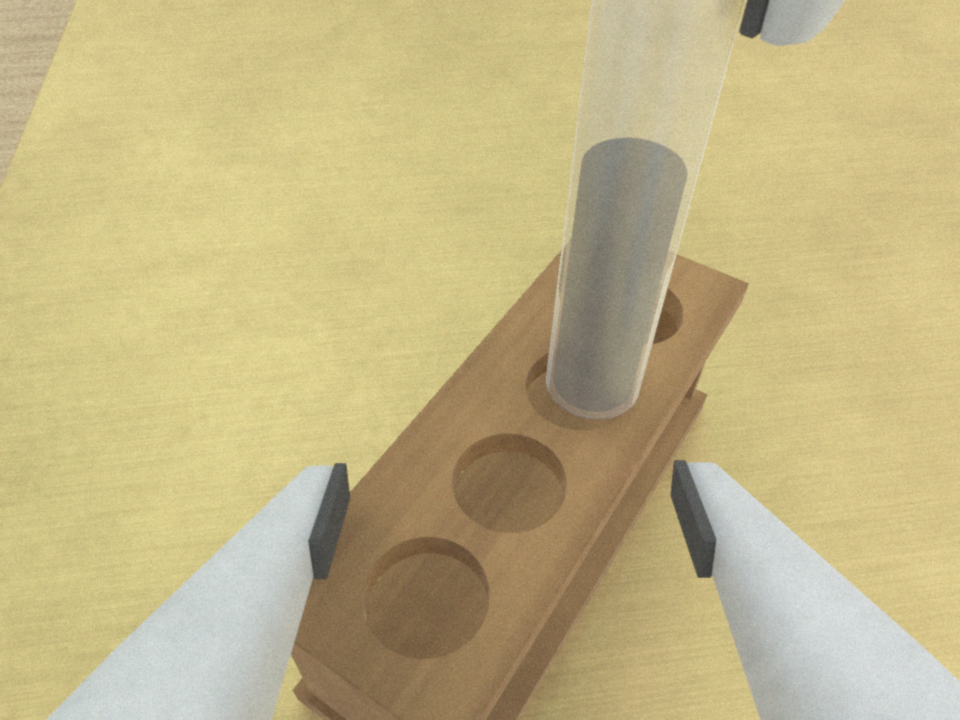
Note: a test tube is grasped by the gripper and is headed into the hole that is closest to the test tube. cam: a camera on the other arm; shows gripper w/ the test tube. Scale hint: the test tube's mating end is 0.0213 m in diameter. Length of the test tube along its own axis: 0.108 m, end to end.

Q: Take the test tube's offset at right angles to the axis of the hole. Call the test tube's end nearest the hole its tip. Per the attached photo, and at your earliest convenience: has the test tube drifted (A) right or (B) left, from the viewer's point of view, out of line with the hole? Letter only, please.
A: A
